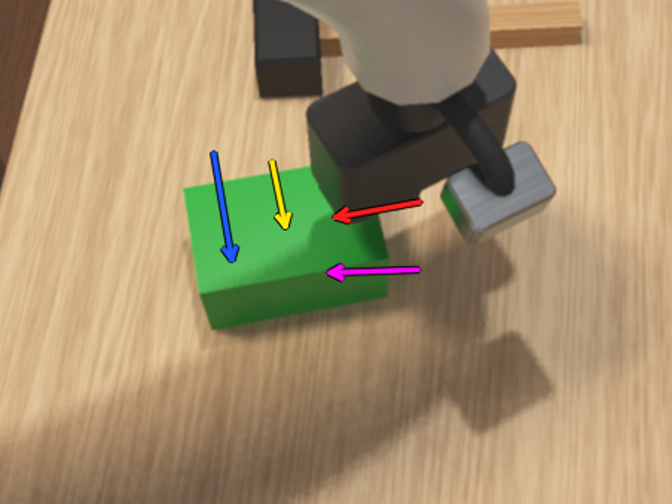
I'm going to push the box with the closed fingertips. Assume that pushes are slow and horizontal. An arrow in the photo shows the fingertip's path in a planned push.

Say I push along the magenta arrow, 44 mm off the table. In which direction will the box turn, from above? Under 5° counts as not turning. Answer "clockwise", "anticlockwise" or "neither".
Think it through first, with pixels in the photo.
The push goes from (417, 269) to (329, 272).
In the photo, it goes mostly left.
The center of mass is at (287, 244). Projected to the push's height, it's at (286, 233).
The push's line passes below the center of mass.
Pushing left, below the center of mass, turns it clockwise.
Answer: clockwise
